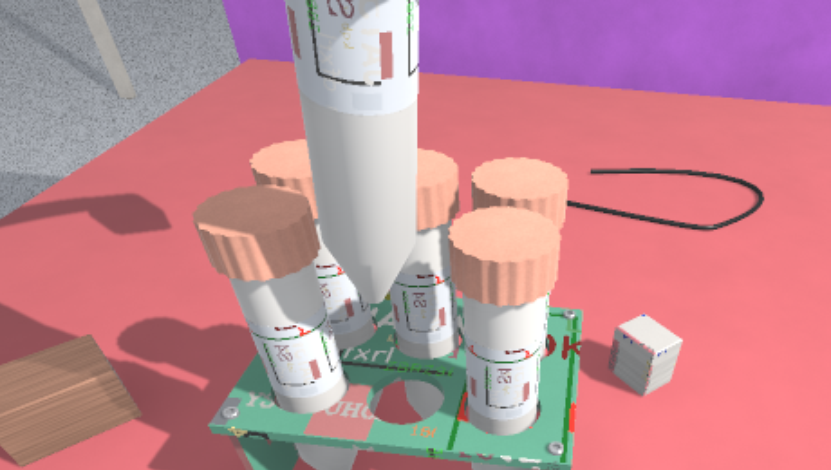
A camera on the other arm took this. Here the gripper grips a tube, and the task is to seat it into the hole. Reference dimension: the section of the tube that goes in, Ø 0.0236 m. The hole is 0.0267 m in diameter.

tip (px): (373, 296)
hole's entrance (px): (406, 396)
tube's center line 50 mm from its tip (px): (361, 121)
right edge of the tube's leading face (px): (384, 296)
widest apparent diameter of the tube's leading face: 21 px
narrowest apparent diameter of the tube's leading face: 14 px
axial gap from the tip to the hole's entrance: 43.6 mm
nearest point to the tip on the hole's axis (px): (388, 289)
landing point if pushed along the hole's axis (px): (394, 404)
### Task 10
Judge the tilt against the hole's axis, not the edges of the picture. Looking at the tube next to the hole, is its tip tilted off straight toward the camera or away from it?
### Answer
Its tip is tilted off away from the camera.
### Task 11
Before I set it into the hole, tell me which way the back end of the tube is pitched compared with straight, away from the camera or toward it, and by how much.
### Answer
Toward the camera by 10°
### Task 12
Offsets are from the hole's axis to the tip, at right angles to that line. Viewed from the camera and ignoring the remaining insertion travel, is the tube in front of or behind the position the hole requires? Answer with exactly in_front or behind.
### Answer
in_front
